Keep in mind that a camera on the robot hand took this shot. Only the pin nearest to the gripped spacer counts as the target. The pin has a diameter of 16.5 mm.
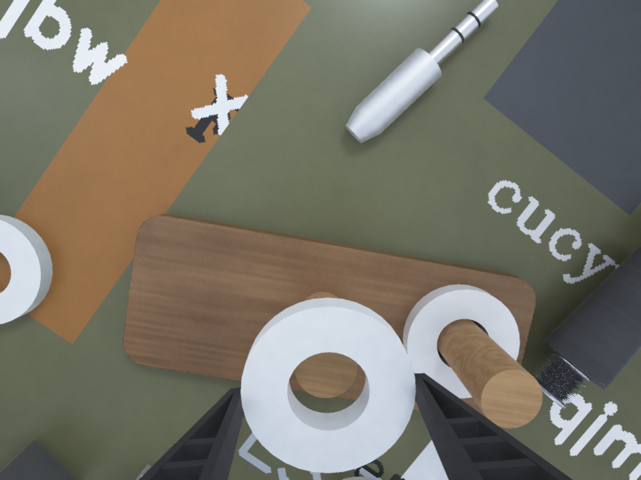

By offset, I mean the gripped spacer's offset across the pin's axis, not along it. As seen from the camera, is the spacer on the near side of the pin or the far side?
near
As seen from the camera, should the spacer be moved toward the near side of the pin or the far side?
far
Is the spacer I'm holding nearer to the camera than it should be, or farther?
It's nearer than it should be.
